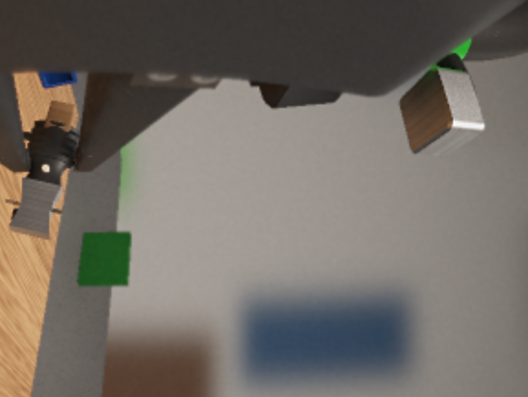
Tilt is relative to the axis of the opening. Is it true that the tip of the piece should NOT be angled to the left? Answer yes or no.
no
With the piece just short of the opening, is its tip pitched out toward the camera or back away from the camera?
Back away from the camera
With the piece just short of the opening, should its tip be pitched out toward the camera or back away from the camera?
Out toward the camera
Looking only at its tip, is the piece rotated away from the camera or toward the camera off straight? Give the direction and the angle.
Away from the camera, 4°
